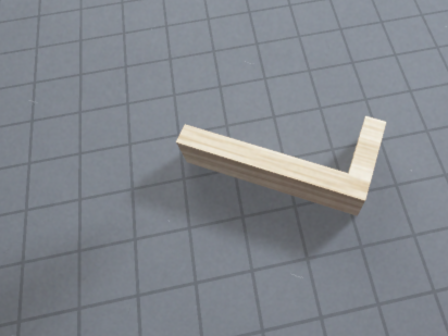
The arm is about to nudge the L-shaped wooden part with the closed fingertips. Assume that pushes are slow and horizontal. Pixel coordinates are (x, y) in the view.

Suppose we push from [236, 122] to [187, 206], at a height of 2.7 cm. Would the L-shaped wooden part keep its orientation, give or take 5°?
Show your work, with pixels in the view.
In the view, it goes mostly down.
The center of mass is at [295, 167]. Projected to the push's height, it's at [295, 161].
The push's line passes left of the center of mass.
Pushing down, left of the center of mass, turns it counterclockwise.
Answer: No.
